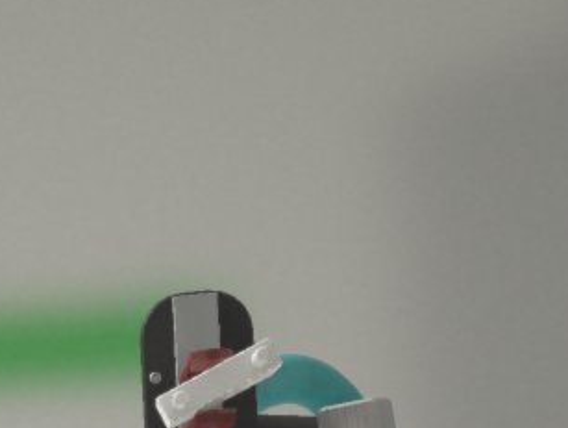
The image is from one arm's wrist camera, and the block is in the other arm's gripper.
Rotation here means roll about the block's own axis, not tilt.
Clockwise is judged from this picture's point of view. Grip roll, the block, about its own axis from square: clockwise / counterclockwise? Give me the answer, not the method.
counterclockwise
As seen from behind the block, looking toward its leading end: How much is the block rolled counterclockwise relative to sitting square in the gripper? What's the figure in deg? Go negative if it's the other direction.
-24.6
